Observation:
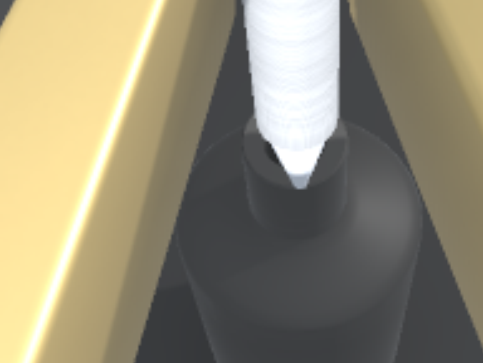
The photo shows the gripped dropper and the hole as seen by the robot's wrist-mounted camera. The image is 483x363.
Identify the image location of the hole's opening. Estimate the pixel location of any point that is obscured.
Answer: (294, 140)
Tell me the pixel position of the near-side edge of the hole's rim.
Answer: (295, 168)
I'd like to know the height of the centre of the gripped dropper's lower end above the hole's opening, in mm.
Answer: 3.5
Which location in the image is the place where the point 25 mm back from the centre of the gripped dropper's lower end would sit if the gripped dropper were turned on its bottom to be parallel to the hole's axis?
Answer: (296, 108)
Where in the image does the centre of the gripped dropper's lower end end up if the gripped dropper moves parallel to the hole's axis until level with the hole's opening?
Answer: (300, 192)
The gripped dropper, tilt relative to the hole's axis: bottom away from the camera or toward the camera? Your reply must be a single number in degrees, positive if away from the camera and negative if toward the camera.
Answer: 0
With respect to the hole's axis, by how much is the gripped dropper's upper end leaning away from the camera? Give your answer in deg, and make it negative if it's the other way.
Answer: 0
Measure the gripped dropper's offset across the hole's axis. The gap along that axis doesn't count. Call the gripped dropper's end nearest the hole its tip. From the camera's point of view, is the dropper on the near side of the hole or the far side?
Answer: The near side.
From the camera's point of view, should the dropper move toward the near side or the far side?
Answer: Toward the far side.
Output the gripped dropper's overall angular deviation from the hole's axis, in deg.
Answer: 0
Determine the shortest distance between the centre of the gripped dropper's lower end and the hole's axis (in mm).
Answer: 9.4
